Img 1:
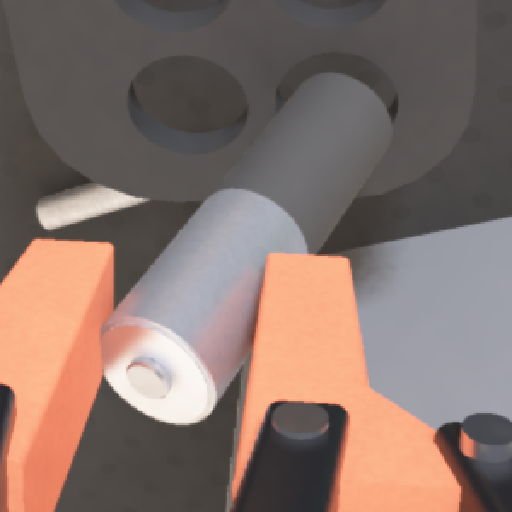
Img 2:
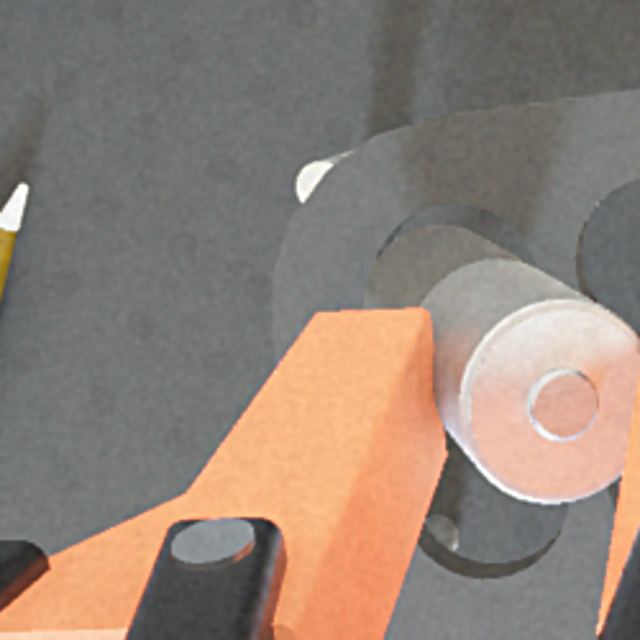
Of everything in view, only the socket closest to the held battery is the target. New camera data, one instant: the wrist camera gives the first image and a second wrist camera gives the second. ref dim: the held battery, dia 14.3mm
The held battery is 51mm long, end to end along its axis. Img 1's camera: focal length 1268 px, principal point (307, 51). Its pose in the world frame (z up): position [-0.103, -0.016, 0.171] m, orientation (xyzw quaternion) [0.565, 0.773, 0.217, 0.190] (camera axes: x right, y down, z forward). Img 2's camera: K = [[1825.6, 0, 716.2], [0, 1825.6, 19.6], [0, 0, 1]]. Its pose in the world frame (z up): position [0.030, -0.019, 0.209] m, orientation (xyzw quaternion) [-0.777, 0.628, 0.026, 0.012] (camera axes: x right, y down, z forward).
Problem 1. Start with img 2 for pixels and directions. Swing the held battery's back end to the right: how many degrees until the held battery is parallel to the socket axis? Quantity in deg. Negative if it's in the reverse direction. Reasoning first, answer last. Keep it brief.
Tip at (438, 298)
50 mm back along its center line: (561, 402)
If it were straight, that would be at (286, 419)
The difference has a component of 263.6 px to the right
At about 14.26 px/mm, that's 263.6 / 14.26 = 18.5 mm
Its back end leans asin(18.5 / 50) = 22° that way, so its tip points to the left
Final answer: -22
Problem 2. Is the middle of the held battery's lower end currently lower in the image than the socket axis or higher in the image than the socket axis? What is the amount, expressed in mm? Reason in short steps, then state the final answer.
Tip at (438, 298), socket at (455, 288)
Gap along the axis ≈ 3.6 mm
Pushed straight in, it lands at (445, 292)
Its miss has a component of 3.6 px toward the bottom of the picture
Scale that way ≈ 10.18 px/mm
Offset = 3.6 / 10.18 = 0.4 mm
Final answer: 0.4 mm lower
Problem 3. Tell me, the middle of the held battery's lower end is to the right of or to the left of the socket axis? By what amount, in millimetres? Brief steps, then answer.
Tip at (438, 298), socket at (455, 288)
Gap along the axis ≈ 3.6 mm
Pushed straight in, it lands at (445, 292)
Its miss has a component of 9.5 px to the left
Scale that way ≈ 10.11 px/mm
Offset = 9.5 / 10.11 = 0.9 mm
Final answer: 0.9 mm left
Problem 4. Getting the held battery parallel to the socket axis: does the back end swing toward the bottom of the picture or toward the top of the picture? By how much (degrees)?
1° down
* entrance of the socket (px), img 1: (336, 103)
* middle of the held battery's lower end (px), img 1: (343, 117)
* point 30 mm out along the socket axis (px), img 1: (329, 254)
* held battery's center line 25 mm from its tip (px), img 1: (260, 229)
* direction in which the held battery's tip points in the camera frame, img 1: [0.41, -0.49, 0.77]
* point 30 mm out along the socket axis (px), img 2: (382, 348)
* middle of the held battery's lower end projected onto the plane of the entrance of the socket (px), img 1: (343, 102)
